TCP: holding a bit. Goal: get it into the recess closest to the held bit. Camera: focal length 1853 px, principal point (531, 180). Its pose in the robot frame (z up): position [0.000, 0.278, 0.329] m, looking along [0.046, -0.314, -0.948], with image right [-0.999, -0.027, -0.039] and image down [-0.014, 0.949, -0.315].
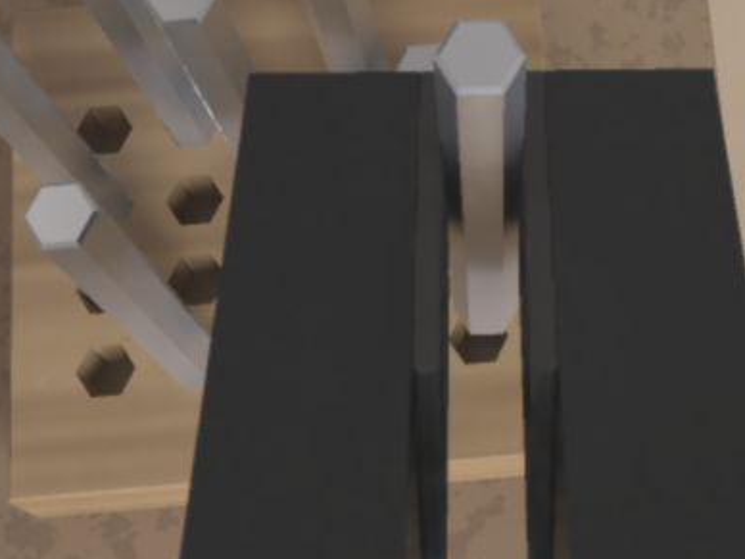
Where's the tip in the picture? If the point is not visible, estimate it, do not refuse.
(486, 307)

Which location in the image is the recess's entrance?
(478, 337)

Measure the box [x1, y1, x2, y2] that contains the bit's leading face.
[455, 281, 516, 335]

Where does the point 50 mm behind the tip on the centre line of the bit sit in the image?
(481, 119)

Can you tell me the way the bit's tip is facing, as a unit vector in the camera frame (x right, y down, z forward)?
[-0.02, 0.35, 0.94]

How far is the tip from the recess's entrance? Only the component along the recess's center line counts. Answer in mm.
Hard to tell when looking along the axis: probably 1 to 23 mm. A side view would help.

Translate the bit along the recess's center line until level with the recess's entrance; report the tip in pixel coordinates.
(495, 346)

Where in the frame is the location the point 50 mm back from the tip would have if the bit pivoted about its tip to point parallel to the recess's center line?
(444, 139)

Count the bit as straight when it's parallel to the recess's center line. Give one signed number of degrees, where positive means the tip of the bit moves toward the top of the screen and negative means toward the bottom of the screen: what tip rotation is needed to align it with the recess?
2

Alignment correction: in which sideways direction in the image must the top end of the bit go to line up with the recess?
Left

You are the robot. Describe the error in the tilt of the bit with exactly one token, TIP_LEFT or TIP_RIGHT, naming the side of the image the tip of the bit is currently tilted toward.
TIP_LEFT

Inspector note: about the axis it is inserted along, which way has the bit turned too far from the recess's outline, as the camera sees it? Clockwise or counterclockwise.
clockwise

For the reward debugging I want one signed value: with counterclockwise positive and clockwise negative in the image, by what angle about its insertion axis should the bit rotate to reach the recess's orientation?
3°

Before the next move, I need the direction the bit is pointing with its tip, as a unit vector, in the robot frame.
[0.05, 0.03, -1.00]

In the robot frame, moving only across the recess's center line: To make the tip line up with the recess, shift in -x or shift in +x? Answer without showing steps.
+x

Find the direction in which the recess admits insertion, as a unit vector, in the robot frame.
[0.00, 0.00, -1.00]

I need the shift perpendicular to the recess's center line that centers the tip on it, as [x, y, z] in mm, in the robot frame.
[1.9, -1.0, 0.0]

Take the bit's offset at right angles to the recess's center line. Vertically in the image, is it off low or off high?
Low
